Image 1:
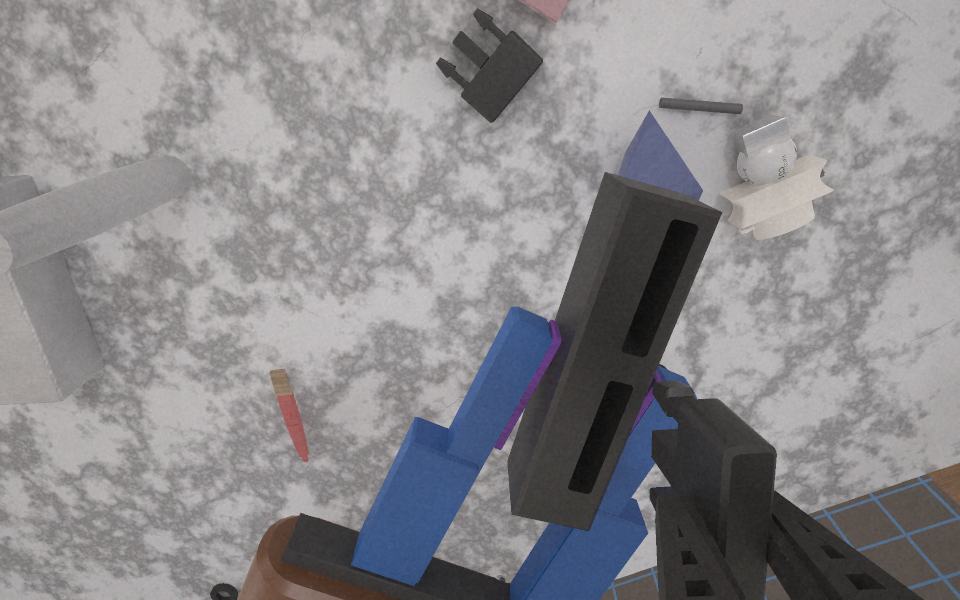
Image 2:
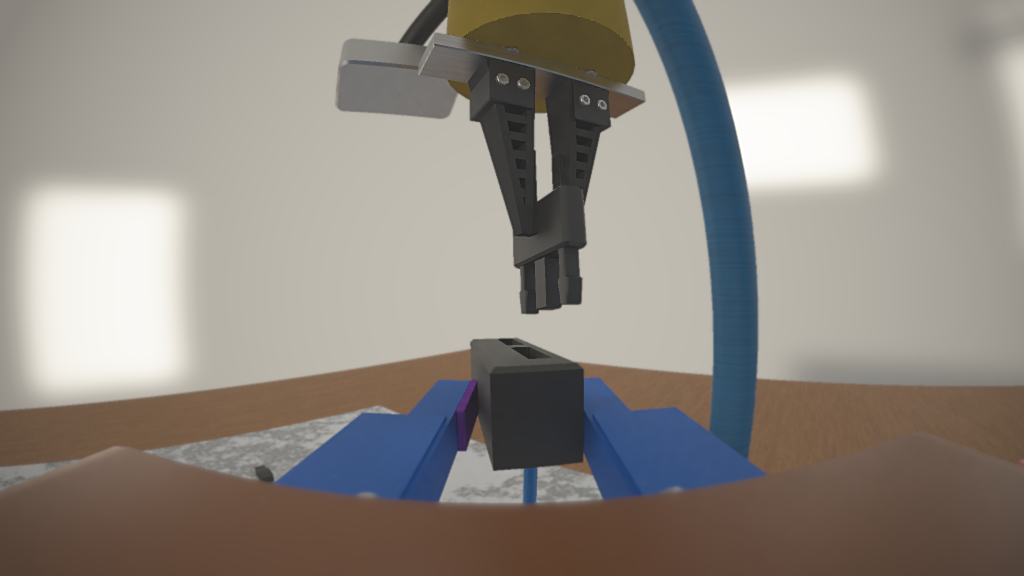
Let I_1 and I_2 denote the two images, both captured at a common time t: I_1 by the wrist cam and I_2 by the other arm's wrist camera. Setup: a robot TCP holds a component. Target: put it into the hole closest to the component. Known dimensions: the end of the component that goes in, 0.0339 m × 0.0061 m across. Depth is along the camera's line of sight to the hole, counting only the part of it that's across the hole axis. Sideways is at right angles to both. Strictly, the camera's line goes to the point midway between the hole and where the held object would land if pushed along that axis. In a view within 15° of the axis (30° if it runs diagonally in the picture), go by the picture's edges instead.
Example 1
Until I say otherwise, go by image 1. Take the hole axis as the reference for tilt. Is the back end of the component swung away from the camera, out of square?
No
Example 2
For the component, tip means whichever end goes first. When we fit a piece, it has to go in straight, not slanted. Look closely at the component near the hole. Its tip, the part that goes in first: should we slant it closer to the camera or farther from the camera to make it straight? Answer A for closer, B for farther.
A
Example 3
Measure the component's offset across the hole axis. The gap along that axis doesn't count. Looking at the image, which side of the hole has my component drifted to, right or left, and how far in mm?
Right, 14.2 mm
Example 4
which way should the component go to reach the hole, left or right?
left
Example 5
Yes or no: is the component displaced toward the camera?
Yes
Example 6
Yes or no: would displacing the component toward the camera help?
No
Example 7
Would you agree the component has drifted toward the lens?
Yes
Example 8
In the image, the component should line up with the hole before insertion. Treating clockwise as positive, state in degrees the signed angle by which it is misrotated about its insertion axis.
-17°
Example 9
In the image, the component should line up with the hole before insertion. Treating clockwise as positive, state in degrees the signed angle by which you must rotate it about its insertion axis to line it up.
+17°
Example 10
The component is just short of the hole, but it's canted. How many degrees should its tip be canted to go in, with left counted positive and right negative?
-5°
